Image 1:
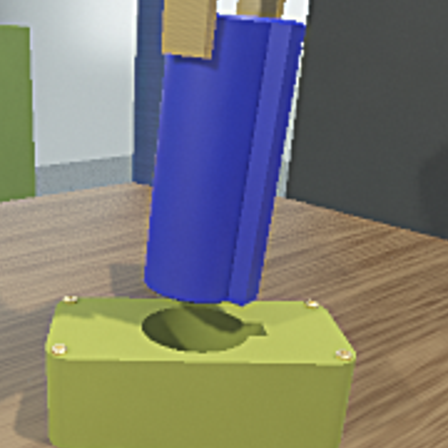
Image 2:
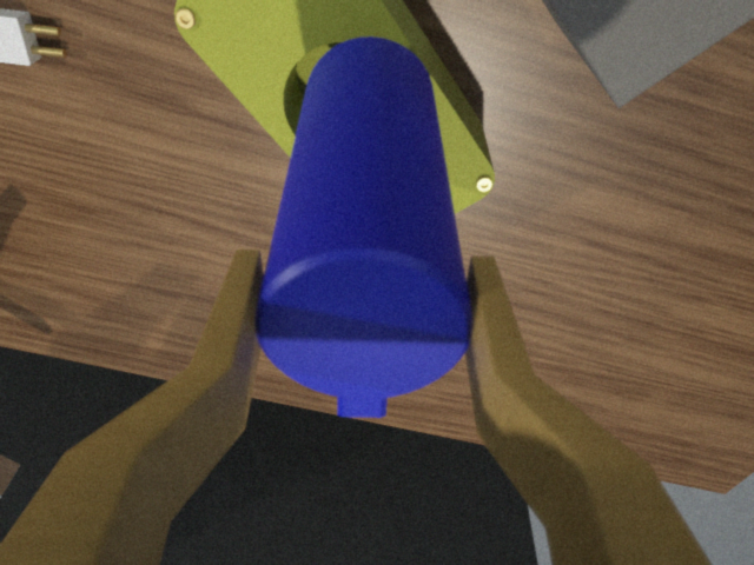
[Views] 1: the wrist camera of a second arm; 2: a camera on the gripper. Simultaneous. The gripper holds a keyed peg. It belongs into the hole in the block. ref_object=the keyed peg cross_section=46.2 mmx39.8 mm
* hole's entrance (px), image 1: (195, 328)
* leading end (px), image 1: (192, 285)
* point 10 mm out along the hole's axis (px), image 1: (196, 304)
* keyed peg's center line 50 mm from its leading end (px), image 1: (209, 160)
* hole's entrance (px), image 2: (345, 107)
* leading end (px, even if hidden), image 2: (369, 101)
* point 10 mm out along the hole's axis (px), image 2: (342, 119)
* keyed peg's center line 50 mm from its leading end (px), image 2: (367, 189)
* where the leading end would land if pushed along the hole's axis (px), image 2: (372, 85)
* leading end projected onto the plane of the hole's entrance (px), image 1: (190, 315)
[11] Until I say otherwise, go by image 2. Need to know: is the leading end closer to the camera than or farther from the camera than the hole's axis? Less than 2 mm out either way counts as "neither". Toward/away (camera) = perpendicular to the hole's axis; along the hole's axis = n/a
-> closer
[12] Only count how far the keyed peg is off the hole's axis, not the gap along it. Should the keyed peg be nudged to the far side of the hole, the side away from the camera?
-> Yes
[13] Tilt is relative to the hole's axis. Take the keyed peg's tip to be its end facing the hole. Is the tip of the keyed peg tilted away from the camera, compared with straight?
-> No
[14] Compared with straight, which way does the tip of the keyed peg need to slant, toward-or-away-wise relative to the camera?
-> Away from the camera
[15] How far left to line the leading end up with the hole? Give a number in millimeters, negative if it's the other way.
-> 7.4
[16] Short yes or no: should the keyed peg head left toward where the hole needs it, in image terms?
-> Yes
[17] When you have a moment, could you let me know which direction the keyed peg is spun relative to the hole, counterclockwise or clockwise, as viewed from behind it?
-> Clockwise
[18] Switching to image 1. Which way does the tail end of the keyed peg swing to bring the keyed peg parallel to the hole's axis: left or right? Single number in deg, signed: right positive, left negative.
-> -3.6
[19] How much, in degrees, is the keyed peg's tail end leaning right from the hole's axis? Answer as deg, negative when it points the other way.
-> 3.6
